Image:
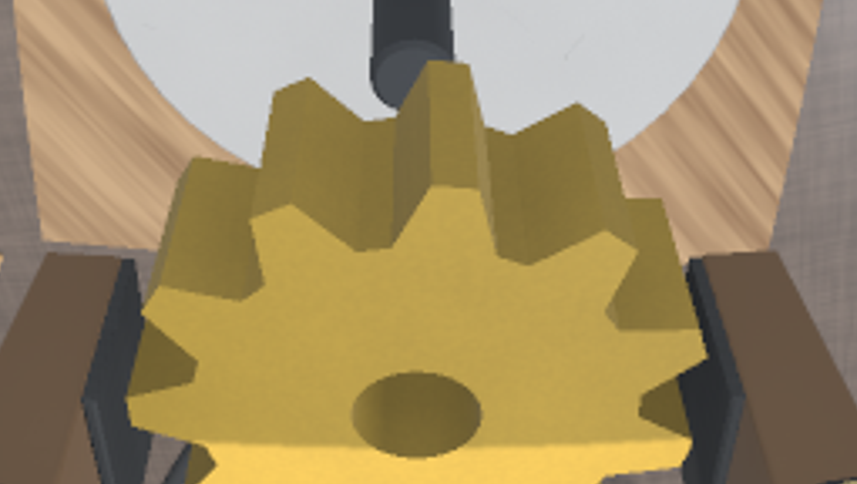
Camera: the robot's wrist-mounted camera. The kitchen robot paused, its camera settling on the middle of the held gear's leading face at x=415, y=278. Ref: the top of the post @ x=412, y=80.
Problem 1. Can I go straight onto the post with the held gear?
Yes. It's lined up and straight, so push it straight on.
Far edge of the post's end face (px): x=413, y=110
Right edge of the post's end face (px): x=449, y=79
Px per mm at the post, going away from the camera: 6.1
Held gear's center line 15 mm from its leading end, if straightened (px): x=417, y=372
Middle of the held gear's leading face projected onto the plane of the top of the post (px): x=413, y=80
